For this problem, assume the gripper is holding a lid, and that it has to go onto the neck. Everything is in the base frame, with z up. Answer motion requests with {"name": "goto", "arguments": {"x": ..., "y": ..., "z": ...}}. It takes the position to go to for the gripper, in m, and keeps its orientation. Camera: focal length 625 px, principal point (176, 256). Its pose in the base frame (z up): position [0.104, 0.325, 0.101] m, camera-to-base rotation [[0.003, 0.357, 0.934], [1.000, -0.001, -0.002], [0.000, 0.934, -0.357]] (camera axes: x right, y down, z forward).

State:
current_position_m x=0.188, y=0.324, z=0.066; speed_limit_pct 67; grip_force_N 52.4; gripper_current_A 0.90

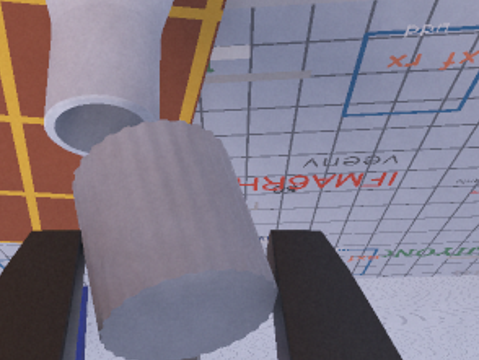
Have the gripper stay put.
{"name": "goto", "arguments": {"x": 0.188, "y": 0.324, "z": 0.066}}
